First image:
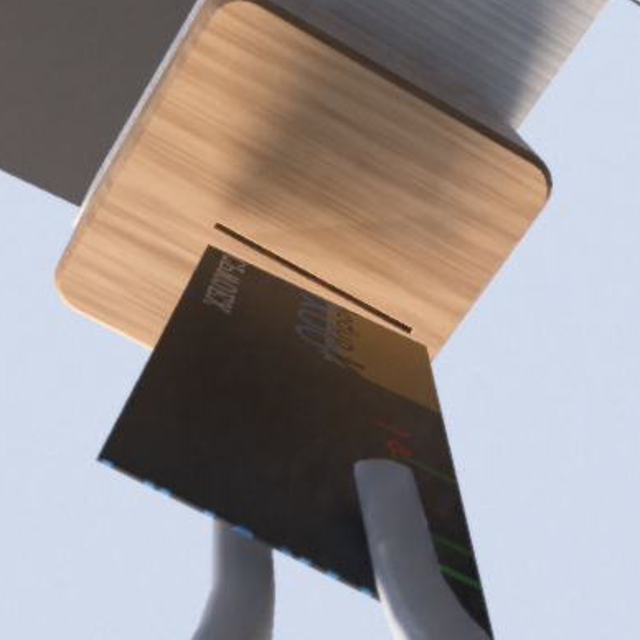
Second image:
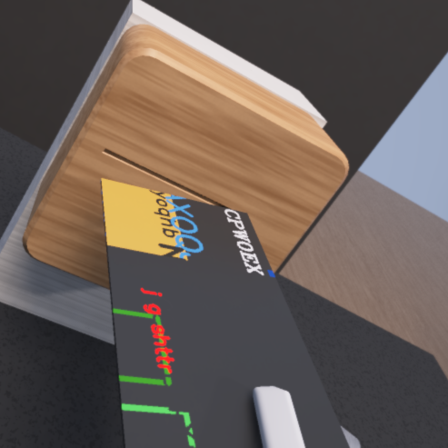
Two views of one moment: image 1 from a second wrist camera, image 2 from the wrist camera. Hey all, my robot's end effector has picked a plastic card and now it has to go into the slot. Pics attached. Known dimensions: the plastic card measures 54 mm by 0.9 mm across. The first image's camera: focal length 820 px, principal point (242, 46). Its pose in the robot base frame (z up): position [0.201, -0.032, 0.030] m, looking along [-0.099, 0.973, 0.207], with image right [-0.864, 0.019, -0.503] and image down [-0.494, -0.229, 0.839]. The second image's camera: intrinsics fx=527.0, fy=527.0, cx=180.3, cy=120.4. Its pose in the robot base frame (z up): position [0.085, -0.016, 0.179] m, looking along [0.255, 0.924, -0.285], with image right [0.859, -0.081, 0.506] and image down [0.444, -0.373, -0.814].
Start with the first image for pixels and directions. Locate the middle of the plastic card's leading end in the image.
(315, 295)

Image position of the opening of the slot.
(315, 278)

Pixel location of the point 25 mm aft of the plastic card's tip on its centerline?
(311, 343)

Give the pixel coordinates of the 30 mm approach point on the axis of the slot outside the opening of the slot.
(325, 353)

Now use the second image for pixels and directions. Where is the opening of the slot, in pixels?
(174, 184)

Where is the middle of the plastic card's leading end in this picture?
(177, 197)

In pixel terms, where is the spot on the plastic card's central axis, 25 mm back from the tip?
(192, 250)

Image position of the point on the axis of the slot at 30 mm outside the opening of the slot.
(181, 233)

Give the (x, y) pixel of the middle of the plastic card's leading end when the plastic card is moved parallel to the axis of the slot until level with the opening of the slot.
(175, 185)

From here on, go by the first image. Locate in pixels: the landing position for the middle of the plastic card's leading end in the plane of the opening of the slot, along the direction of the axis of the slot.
(313, 277)

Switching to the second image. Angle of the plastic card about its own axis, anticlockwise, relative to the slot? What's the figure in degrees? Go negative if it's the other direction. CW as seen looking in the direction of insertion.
7

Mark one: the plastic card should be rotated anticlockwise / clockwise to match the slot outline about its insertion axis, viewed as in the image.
clockwise

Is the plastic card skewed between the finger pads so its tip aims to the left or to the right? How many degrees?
8° left

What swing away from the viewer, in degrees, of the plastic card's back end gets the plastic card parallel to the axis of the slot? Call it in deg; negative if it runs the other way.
-10

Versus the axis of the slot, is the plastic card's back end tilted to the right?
yes

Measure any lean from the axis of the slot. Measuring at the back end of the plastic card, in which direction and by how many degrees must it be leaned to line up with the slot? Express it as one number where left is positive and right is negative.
+5°

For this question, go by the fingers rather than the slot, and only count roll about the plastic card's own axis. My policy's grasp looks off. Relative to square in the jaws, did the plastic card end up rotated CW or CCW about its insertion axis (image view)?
CW

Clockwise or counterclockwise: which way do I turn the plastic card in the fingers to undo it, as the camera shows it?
counterclockwise

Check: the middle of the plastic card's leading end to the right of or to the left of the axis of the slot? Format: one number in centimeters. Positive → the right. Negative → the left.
0.05

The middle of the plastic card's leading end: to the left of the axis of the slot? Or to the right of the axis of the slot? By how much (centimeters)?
0.05 cm right
